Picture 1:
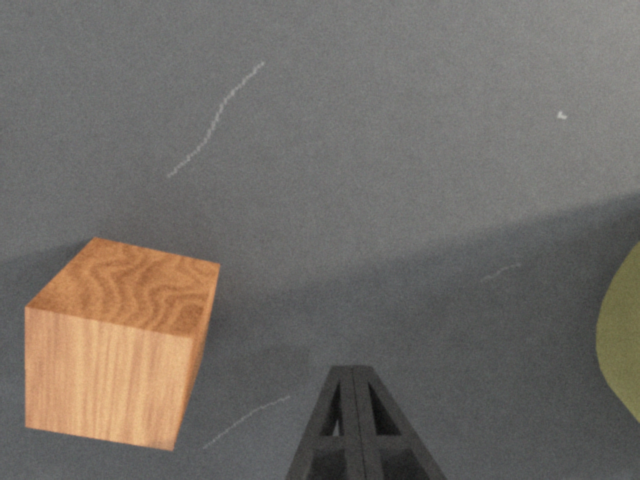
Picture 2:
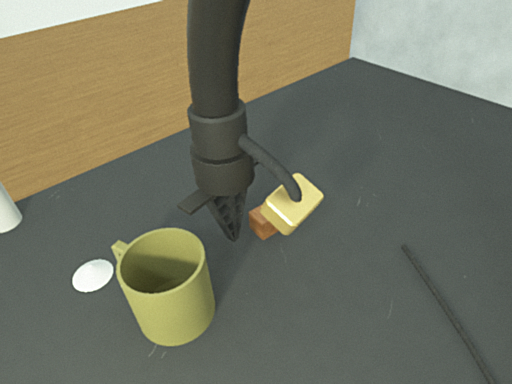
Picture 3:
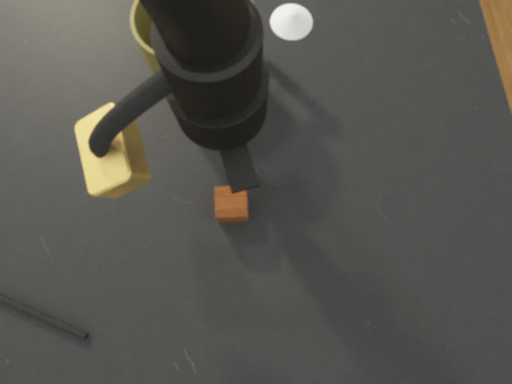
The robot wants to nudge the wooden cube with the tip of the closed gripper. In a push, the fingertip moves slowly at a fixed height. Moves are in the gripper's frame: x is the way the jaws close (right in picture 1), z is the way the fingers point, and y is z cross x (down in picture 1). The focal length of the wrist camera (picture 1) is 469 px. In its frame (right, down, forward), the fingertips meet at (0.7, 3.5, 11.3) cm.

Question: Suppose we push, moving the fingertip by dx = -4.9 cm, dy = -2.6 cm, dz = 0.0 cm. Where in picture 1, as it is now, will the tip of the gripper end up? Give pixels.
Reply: (125, 291)

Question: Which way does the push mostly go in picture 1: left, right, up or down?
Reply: left

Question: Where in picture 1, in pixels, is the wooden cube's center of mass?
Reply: (131, 338)

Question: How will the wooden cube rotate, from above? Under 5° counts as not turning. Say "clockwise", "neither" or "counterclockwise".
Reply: counterclockwise
